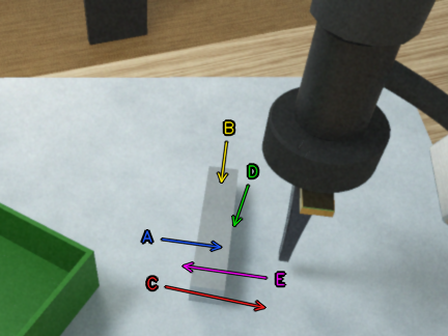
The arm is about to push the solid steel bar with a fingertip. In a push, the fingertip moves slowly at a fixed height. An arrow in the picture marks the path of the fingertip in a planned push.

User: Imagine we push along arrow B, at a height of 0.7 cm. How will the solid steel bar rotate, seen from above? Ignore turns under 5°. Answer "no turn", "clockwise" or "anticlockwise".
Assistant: no turn
